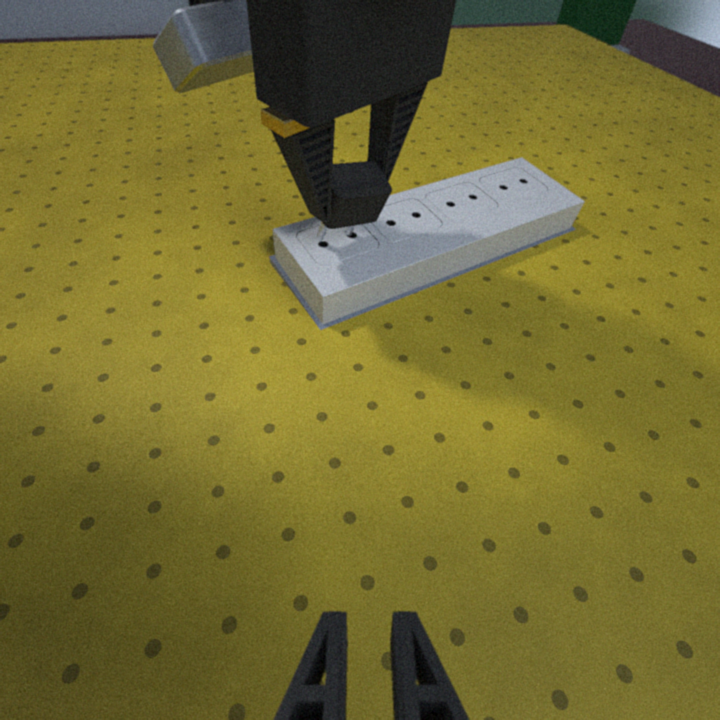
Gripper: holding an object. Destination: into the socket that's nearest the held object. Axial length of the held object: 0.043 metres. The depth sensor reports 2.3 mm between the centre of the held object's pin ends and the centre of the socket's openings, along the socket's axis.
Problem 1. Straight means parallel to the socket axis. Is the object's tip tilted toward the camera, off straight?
No.
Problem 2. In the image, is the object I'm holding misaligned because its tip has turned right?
No
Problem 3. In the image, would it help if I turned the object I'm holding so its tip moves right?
Yes
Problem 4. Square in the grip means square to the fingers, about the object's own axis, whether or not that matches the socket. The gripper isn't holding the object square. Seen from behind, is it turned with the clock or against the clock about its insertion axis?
It's turned with the clock.
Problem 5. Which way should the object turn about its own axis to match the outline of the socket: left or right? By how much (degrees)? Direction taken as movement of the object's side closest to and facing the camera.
0 degrees
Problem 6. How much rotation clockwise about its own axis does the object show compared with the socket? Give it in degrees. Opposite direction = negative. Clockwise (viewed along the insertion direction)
0
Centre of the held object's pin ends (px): [333, 235]
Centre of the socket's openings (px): [337, 239]
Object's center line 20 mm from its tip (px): [344, 209]
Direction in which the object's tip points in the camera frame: [-0.34, 0.46, 0.82]
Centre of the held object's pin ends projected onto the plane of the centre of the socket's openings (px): [333, 238]
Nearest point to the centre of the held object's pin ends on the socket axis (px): [338, 236]
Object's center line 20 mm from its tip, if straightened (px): [334, 204]
